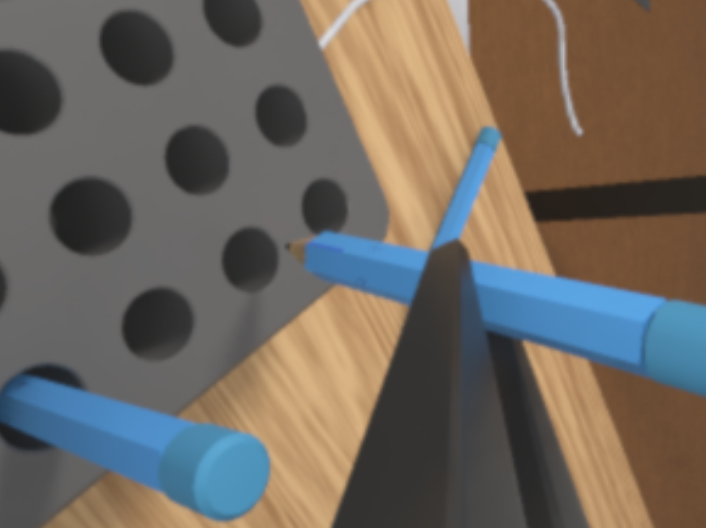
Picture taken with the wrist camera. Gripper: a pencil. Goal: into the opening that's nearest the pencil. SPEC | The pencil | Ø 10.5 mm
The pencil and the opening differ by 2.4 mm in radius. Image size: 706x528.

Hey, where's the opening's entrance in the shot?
(252, 260)
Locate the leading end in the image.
(286, 246)
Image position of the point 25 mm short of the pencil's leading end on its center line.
(346, 261)
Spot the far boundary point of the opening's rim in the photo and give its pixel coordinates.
(280, 259)
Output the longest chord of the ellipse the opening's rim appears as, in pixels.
65
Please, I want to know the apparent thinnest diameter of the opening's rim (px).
56
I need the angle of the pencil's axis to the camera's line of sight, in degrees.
29
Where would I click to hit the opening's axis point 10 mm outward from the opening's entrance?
(277, 259)
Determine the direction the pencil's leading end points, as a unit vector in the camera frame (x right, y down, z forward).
[-0.67, -0.11, 0.73]
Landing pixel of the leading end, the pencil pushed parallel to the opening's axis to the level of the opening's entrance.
(262, 247)
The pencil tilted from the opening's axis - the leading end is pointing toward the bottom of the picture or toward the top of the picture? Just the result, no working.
Up
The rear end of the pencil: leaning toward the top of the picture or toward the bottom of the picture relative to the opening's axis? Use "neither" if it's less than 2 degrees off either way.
Down
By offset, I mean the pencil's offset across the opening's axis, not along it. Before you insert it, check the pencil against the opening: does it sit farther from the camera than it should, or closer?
Farther
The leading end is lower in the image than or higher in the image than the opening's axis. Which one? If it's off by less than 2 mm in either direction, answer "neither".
Higher
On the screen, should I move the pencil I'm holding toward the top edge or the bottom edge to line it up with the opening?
bottom
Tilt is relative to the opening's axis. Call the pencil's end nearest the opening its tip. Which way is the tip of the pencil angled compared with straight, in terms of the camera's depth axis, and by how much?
Away from the camera, 7°
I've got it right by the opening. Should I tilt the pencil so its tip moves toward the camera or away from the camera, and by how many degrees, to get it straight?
Tip toward the camera, 7°
